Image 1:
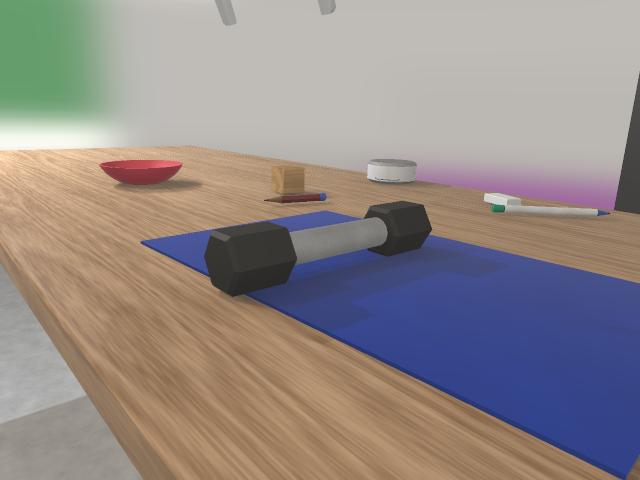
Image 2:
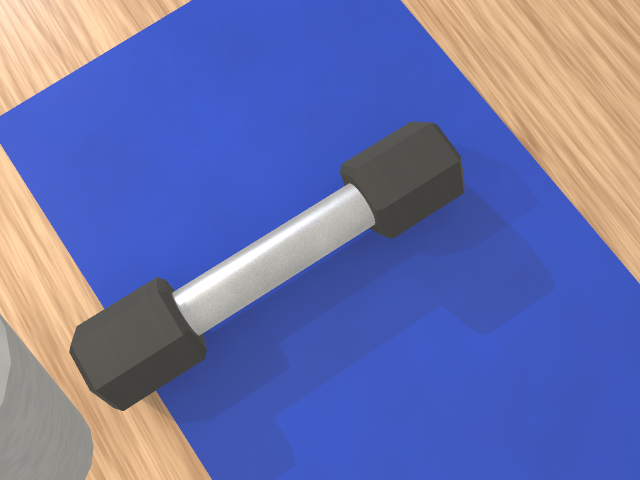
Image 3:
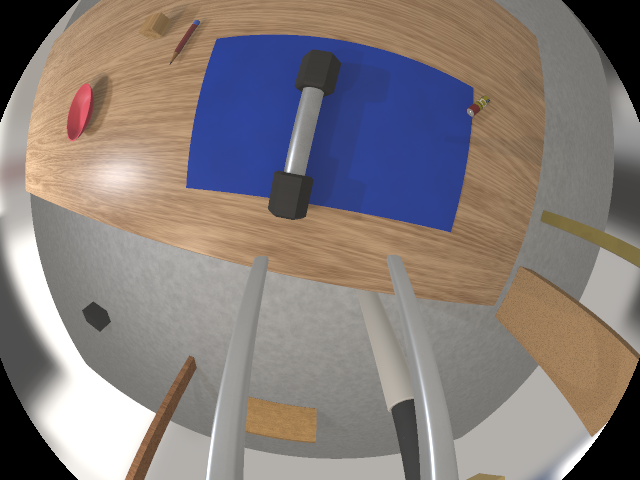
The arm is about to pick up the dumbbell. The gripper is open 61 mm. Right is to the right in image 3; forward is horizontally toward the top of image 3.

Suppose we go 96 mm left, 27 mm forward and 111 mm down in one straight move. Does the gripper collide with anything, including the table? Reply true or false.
false
